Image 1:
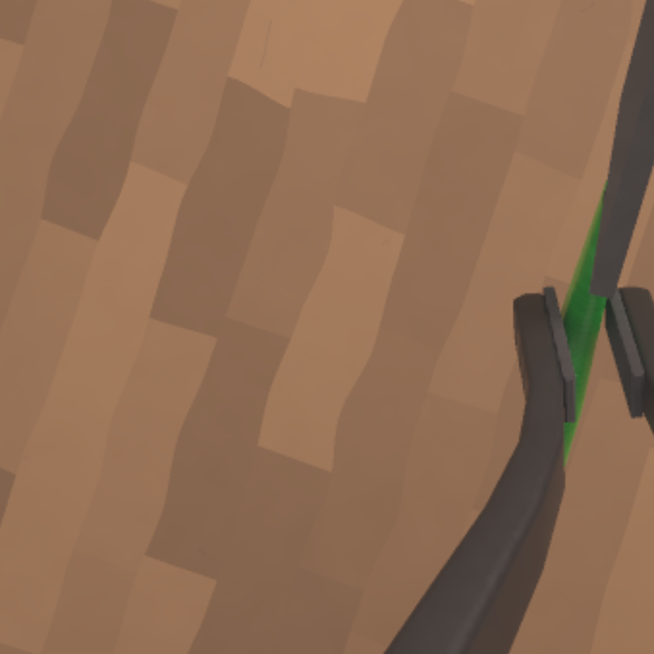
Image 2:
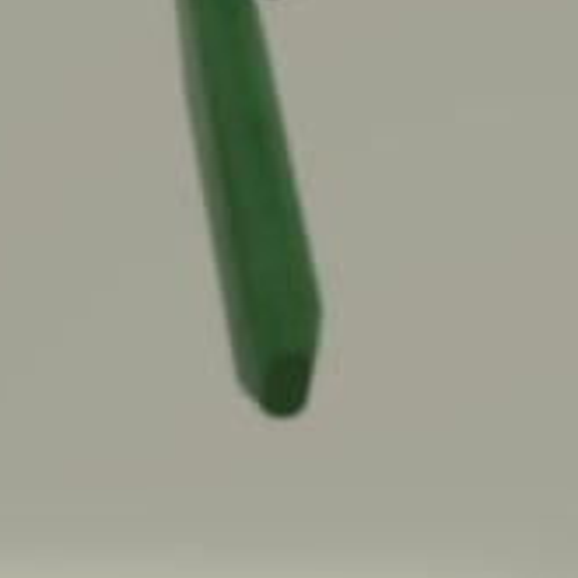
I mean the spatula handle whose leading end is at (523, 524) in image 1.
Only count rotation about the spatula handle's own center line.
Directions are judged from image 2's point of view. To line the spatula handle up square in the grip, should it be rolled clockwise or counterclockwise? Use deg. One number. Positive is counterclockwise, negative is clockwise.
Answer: -16

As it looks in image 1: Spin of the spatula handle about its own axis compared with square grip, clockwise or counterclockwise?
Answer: Clockwise

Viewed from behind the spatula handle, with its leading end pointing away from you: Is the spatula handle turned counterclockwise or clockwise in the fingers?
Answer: Clockwise

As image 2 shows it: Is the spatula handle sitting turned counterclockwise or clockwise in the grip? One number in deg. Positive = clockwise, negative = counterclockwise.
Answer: -16
